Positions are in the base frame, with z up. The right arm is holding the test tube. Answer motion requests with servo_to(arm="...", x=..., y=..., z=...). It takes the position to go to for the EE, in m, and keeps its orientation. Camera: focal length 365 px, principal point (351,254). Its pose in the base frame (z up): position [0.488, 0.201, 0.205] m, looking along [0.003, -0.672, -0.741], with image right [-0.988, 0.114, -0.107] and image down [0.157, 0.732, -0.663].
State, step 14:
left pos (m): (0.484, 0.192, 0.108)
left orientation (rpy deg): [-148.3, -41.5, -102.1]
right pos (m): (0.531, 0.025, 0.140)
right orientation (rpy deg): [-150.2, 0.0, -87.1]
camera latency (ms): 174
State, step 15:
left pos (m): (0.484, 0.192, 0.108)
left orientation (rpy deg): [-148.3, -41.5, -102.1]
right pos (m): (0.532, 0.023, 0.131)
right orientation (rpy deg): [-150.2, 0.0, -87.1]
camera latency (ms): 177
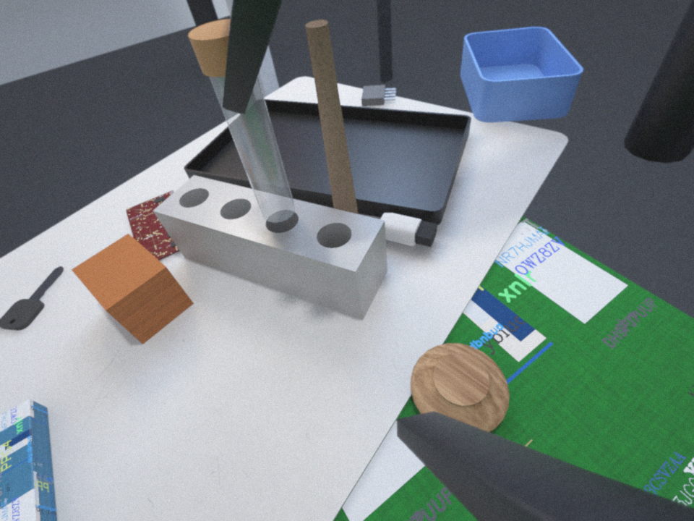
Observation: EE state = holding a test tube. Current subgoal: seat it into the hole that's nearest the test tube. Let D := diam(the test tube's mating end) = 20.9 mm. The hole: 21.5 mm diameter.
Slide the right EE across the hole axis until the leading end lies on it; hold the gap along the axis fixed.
servo_to(arm="right", x=0.532, y=0.023, z=0.131)
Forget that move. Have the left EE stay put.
servo_to(arm="left", x=0.484, y=0.192, z=0.108)
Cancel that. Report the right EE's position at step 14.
(0.531, 0.025, 0.140)
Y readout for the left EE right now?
0.192 m
